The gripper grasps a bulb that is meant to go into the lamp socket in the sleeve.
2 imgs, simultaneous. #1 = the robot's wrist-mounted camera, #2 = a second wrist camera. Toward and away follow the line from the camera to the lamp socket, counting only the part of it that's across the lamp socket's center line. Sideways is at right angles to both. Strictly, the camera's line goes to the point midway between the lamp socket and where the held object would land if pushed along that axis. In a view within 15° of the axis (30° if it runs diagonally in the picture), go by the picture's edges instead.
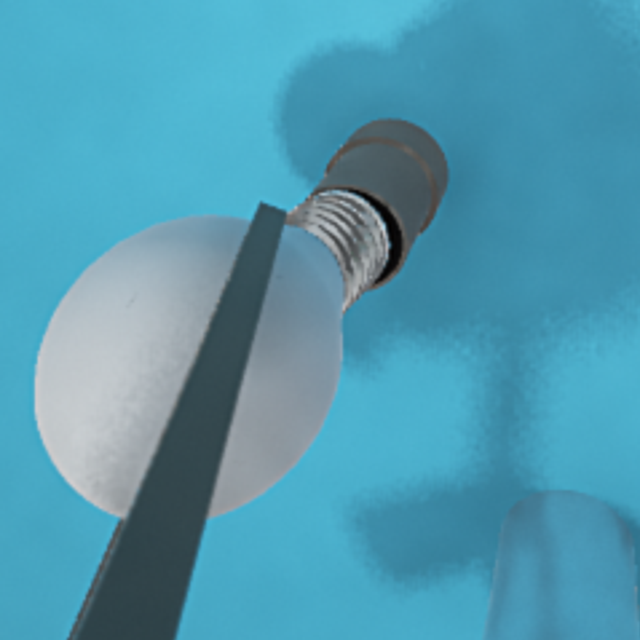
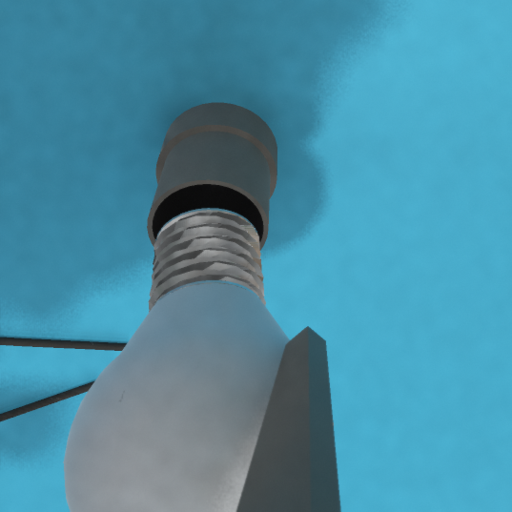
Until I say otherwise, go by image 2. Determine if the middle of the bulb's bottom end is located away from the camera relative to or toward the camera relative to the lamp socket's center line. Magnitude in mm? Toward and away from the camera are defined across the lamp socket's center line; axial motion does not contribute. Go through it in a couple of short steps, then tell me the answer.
Image 2: leading end at (208, 242), lamp socket at (209, 228)
Image 1: leading end at (342, 238), lamp socket at (349, 239)
Let g be the gap along the axis, d the offset away from image 2's camera, and s the offset to the right in image 2
s ≈ 0.4 mm
In image 2 it looks 3.5 mm out along the axis: 0.58 g + 0.81 d = 3.5
In image 1 it looks 0.8 mm out along the axis: 0.56 g - 0.65 d + 0.51 s = 0.8
Solving: g = 3.3 mm, d = 1.9 mm
So: away, 1.9 mm

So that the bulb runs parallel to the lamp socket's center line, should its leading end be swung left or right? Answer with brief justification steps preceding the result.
Leading end at (208, 242)
50 mm back along its center line: (207, 415)
If it were straight, that would be at (183, 394)
The difference has a component of 27.9 px right
At about 5.34 px/mm, that's 27.9 / 5.34 = 5.2 mm
Its tail end leans asin(5.2 / 50) = 6° that way, so its leading end points left
So: right

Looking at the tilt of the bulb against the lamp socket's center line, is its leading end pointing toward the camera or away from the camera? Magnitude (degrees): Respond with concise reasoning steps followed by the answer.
If it were straight, the bulb would be seen about 37° from end-on
It's seen about 44° from end-on
Its tail end leans 44 - 37 = 7° away from the camera, so its leading end points toward the camera
So: toward, 7°
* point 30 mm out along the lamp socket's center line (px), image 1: (304, 309)
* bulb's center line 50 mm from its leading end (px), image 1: (219, 341)
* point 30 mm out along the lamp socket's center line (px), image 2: (196, 306)
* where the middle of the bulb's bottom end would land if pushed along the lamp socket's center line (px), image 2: (209, 234)
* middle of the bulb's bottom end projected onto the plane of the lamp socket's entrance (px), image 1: (347, 232)
